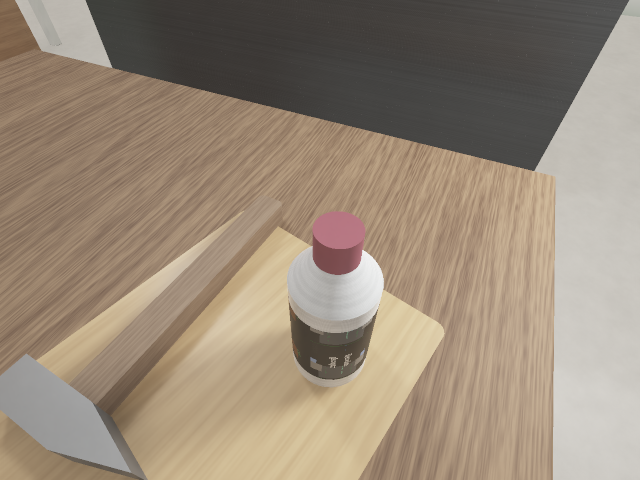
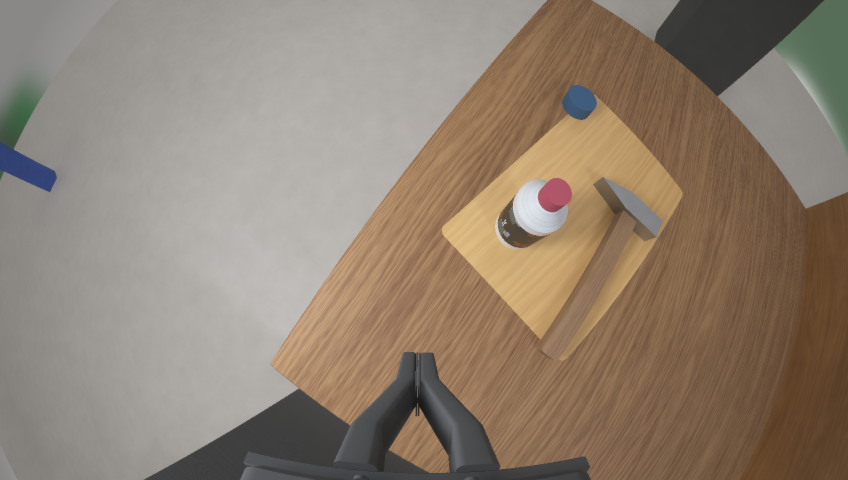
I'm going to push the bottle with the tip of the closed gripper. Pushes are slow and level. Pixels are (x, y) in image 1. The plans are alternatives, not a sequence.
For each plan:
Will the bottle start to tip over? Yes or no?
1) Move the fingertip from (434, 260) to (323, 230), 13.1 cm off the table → Yes
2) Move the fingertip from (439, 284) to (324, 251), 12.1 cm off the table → Yes
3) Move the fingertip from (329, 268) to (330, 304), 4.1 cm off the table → No
